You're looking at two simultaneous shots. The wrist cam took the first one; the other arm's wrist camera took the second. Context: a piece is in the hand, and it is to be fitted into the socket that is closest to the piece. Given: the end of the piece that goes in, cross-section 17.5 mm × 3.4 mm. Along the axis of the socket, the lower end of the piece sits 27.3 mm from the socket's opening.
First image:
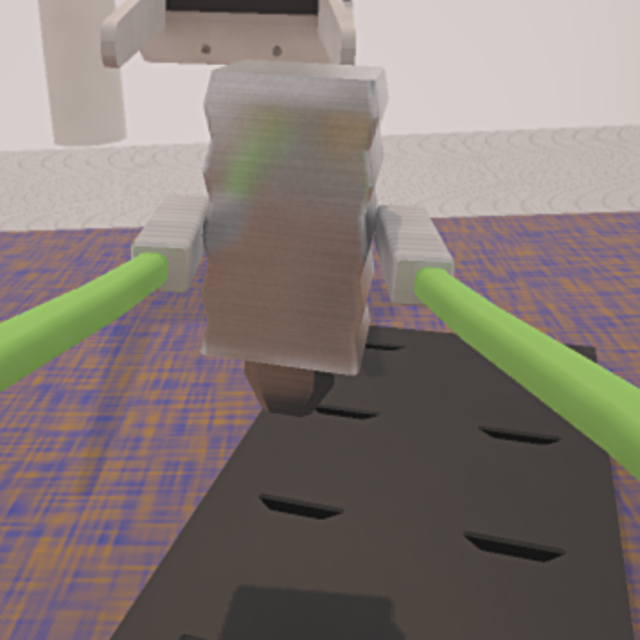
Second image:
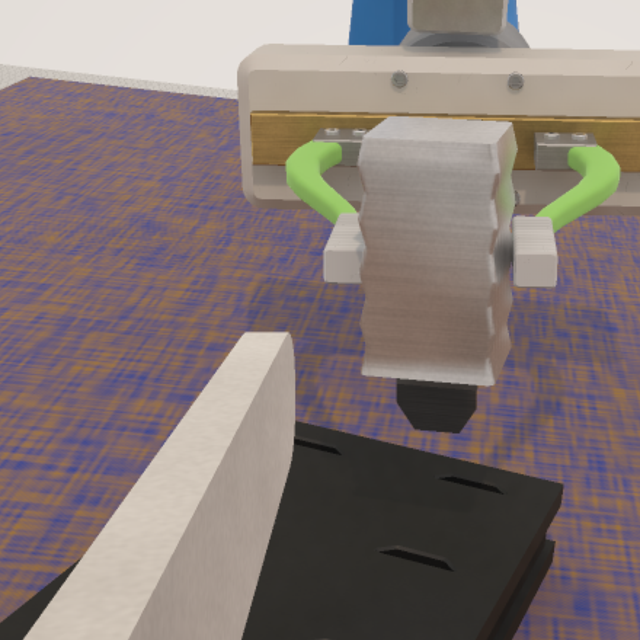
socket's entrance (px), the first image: (298, 507)
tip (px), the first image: (285, 412)
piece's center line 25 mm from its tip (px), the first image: (291, 291)
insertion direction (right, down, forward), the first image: [0.06, 0.96, 0.28]
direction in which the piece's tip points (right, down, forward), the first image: [-0.03, 0.96, 0.29]
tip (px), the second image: (437, 429)
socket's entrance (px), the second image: (418, 556)
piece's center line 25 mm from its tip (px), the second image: (438, 320)
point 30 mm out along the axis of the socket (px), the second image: (430, 432)
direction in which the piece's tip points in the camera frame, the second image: [-0.01, 0.93, 0.37]
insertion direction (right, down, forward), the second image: [-0.10, 0.92, 0.37]
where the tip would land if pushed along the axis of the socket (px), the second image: (425, 539)
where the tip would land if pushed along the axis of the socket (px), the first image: (291, 531)
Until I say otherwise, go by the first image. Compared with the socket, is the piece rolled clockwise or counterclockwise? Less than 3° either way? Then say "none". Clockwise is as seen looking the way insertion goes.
counterclockwise
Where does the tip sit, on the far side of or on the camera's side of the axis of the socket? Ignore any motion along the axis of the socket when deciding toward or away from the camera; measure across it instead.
camera's side
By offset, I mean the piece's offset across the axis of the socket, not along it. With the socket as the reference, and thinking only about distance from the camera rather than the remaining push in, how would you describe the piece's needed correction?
Further from the camera
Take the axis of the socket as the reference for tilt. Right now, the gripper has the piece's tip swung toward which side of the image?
Left
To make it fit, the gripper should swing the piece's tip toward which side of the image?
Right
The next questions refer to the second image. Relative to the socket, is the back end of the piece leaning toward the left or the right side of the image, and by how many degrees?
Toward the left side, 5 degrees
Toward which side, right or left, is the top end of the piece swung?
left
